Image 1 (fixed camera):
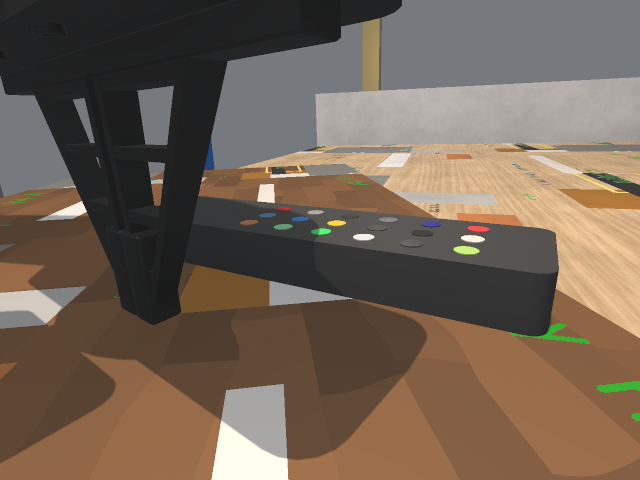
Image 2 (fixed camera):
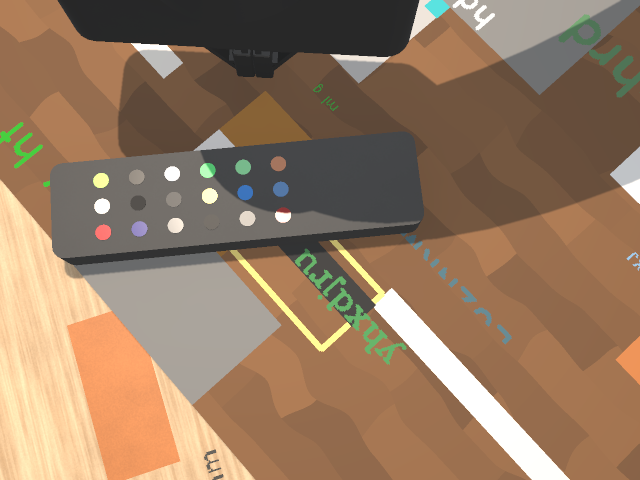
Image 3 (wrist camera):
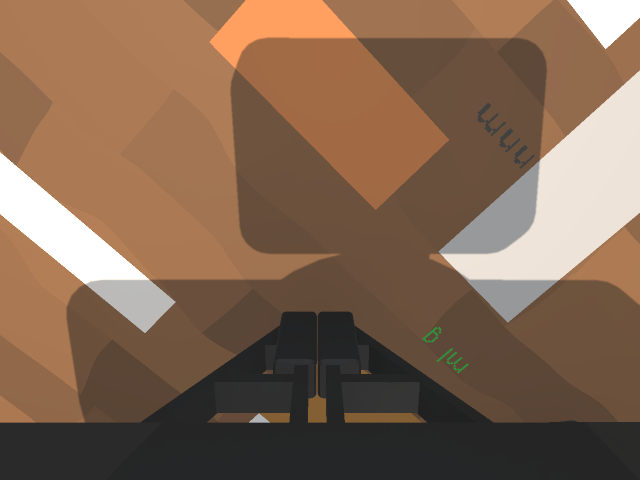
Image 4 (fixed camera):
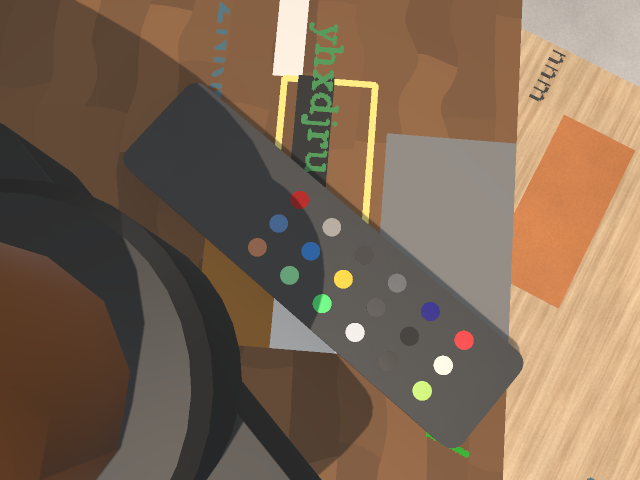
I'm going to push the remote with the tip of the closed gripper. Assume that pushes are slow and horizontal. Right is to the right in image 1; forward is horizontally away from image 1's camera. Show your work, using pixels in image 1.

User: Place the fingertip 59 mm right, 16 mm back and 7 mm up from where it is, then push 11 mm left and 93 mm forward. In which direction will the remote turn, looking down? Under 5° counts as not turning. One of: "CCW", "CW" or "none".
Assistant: Center of mass: (310, 241)
Path: (371, 308) to (322, 213)
Looking along the push, its line passes 8 mm right of the center of mass.
Pushing on the right turns it counterclockwise.
Answer: CCW
